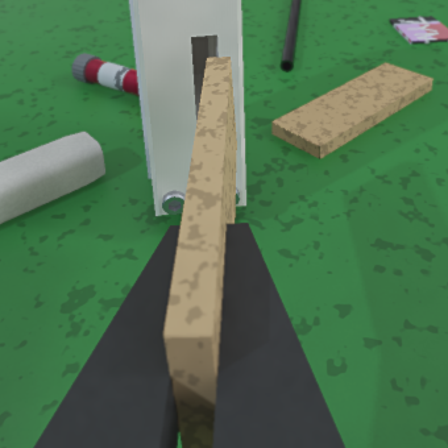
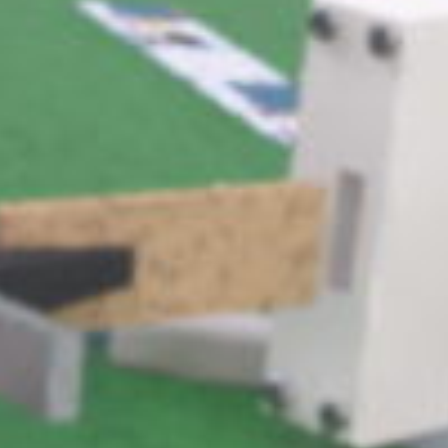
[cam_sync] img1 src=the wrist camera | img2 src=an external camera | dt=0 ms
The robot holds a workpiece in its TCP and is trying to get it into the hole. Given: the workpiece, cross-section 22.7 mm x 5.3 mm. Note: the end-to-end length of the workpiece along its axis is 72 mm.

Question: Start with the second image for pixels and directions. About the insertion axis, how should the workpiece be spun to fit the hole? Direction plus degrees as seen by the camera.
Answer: CW 2°
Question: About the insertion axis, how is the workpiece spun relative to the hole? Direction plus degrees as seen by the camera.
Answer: CCW 2°
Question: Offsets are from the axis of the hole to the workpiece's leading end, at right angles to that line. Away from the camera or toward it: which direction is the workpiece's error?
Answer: Toward the camera.
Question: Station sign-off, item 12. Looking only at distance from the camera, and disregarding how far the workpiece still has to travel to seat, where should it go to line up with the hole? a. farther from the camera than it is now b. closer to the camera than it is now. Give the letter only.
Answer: a
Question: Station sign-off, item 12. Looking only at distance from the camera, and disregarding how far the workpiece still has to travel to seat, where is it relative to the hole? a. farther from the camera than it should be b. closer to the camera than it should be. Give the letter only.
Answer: b
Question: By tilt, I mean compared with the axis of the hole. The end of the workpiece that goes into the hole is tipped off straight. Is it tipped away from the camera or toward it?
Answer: toward
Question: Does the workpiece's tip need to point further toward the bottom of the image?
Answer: No
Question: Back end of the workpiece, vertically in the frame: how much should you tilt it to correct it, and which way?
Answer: 3°, down
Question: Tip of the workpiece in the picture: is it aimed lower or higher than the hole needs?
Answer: lower
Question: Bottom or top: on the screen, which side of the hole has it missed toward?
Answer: bottom
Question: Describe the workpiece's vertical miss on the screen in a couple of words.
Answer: Too far down
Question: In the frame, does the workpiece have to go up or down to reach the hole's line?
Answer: It has to go up in the frame.
